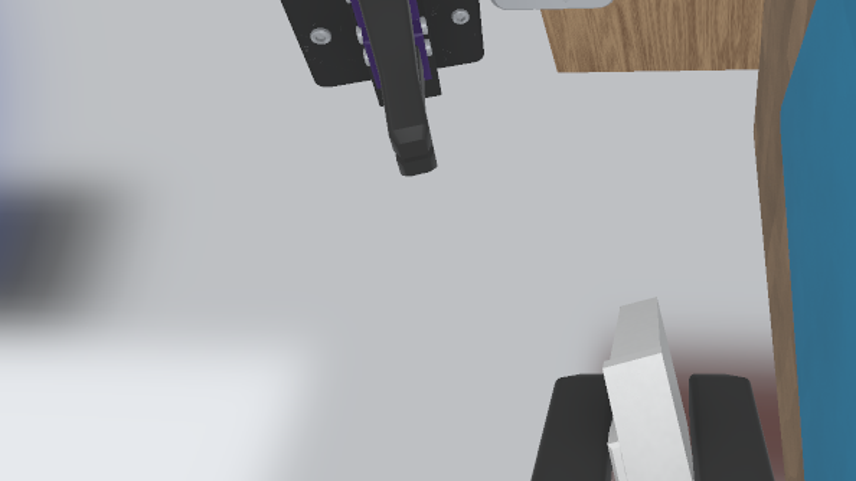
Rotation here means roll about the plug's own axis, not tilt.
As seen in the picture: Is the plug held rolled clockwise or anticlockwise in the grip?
Anticlockwise
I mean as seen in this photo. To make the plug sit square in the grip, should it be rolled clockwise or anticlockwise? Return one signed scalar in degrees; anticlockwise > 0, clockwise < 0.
-14.0
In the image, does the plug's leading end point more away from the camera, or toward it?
Away
